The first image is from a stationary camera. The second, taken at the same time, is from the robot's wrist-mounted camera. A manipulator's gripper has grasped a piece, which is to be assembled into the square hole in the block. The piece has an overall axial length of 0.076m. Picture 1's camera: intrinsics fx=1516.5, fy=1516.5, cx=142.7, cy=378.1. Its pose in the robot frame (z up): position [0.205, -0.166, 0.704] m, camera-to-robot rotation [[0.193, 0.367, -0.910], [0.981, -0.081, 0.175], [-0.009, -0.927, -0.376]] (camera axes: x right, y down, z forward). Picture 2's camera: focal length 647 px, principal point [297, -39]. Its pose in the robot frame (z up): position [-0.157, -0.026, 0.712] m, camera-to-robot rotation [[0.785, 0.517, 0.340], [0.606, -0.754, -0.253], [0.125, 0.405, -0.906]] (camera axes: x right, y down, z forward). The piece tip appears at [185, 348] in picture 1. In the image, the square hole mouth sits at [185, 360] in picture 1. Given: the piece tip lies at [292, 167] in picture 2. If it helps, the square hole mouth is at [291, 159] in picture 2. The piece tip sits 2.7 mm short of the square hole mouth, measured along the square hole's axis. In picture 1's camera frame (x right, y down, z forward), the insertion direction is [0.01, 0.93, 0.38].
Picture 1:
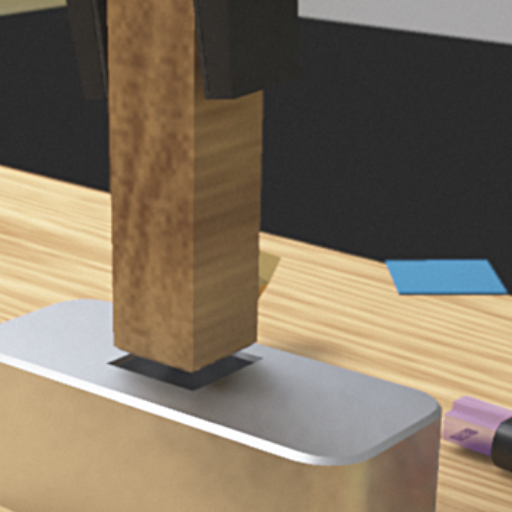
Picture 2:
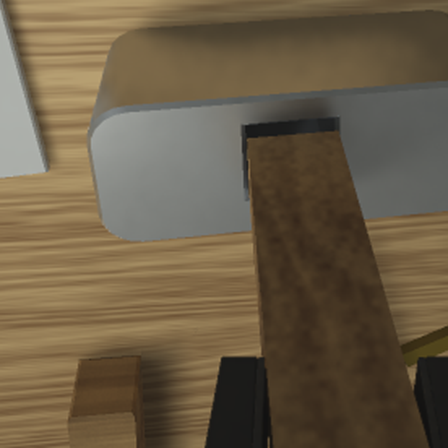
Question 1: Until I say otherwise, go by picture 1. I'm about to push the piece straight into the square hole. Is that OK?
Yes. It's lined up and straight, so guide it straight in.
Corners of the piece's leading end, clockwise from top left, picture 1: [121, 350], [179, 326], [249, 346], [191, 372]
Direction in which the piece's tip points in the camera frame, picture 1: [0.01, 0.93, 0.38]
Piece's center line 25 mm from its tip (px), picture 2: [307, 253]
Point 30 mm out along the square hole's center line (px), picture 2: [309, 262]
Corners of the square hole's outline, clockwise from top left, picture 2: [245, 127], [335, 120], [334, 189], [248, 197]
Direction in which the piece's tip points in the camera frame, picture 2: [-0.13, -0.40, 0.91]
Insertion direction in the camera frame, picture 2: [-0.13, -0.41, 0.91]
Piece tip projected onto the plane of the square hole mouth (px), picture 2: [291, 159]
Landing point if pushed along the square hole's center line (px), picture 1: [185, 360]
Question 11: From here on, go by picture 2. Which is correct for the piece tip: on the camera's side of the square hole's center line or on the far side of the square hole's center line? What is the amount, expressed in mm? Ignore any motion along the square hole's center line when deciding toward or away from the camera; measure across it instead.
0.1 mm to the camera's side
